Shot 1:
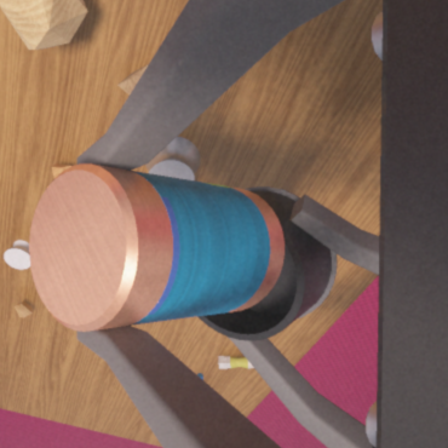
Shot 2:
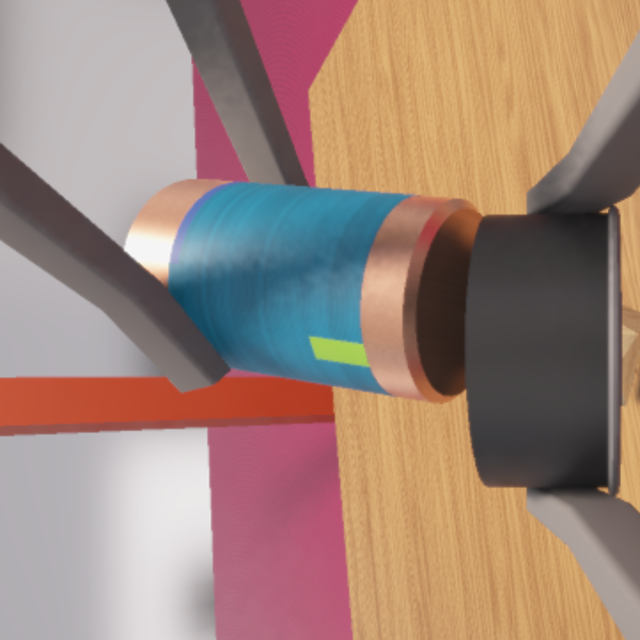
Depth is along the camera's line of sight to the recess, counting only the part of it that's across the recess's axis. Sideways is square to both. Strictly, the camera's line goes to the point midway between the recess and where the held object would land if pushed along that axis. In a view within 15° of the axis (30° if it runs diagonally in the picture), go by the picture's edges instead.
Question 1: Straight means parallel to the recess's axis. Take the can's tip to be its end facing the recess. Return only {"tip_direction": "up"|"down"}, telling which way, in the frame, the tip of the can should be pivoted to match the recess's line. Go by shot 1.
{"tip_direction": "up"}

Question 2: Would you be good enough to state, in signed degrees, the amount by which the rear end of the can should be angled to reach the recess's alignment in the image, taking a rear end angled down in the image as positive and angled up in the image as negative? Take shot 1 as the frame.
+15°

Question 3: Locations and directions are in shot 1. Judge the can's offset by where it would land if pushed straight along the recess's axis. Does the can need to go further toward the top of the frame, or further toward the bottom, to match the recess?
Further toward the bottom

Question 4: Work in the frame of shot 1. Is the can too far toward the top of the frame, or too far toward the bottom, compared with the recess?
Too far toward the top

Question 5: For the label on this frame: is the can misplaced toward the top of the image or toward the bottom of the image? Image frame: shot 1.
Top

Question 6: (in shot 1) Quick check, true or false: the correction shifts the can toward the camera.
False

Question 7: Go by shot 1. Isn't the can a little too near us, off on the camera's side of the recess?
Yes

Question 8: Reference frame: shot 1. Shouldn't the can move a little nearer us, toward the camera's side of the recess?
No
